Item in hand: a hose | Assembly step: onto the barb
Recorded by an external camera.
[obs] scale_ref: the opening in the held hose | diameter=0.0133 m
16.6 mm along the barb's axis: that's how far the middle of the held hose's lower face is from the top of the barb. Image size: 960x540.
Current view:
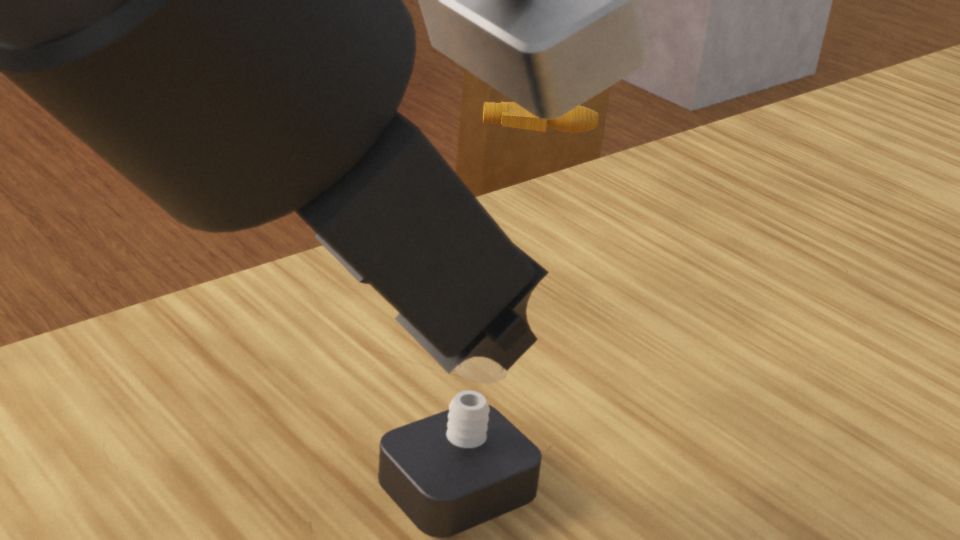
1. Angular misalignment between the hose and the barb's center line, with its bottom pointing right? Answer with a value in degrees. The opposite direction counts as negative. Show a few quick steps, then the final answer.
Bottom at (480, 367)
10 mm back along its center line: (485, 340)
If it were straight, that would be at (483, 340)
The difference has a component of 1.3 px right
At about 3.35 px/mm, that's 1.3 / 3.35 = 0.4 mm
Its upper end leans asin(0.4 / 10) = 2° that way, so its bottom points left
Answer: -2
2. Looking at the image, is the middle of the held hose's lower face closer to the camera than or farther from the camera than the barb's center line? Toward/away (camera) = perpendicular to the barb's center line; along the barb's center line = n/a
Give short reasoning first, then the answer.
Bottom at (480, 367), barb at (470, 400)
Gap along the axis ≈ 16.6 mm
Pushed straight on, it lands at (476, 411)
Its miss has a component of 10.7 px closer to the camera
Scale that way ≈ 1.94 px/mm
Offset = 10.7 / 1.94 = 5.5 mm
Answer: Closer
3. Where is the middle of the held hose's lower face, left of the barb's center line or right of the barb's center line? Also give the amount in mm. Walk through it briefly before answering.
Bottom at (480, 367), barb at (470, 400)
Gap along the axis ≈ 16.6 mm
Pushed straight on, it lands at (476, 411)
Its miss has a component of 7.5 px right
Scale that way ≈ 3.2 px/mm
Offset = 7.5 / 3.2 = 2.3 mm
Answer: Right, 2.3 mm
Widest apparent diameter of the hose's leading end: 54 px
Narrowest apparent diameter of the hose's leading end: 31 px
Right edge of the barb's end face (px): (485, 401)
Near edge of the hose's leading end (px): (479, 383)
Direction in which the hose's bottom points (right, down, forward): [-0.12, 0.86, 0.50]
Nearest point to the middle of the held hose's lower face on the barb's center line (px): (474, 356)
